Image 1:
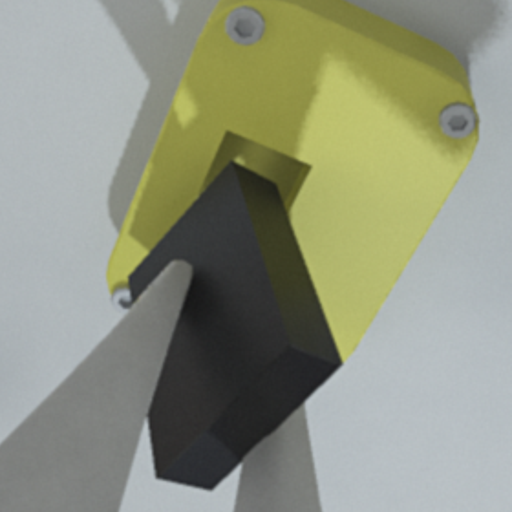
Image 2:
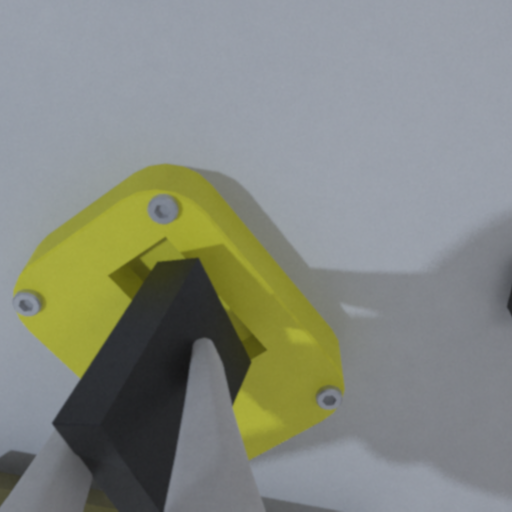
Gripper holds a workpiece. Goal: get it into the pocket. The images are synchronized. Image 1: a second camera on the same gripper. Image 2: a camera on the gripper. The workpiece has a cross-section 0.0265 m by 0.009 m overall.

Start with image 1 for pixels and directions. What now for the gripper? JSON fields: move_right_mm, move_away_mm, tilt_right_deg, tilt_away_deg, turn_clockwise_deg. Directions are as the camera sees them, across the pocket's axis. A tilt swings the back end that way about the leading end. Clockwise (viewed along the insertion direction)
{"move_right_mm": 4.6, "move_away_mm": 0.5, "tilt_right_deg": -20, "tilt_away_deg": -4, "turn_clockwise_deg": -17}
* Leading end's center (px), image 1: x=201, y=229
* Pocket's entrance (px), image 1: x=232, y=227
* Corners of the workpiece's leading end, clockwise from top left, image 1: x=231, y=158, x=275, y=182, x=173, y=293, x=127, y=275
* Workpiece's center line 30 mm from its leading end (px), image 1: x=237, y=378
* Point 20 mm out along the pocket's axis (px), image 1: x=211, y=303
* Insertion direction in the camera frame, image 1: [0.01, -0.47, 0.88]
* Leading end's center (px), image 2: x=206, y=312
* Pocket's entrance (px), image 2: x=189, y=313
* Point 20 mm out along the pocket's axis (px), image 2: x=177, y=379
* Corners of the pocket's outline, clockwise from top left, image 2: x=107, y=275, x=165, y=236, x=267, y=350, x=211, y=383
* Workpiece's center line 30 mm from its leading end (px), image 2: x=137, y=442
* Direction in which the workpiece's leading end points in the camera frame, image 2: [0.30, -0.61, 0.73]
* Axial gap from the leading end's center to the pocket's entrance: 4 mm
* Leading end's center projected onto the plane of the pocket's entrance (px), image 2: x=208, y=301
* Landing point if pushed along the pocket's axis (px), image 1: x=205, y=216
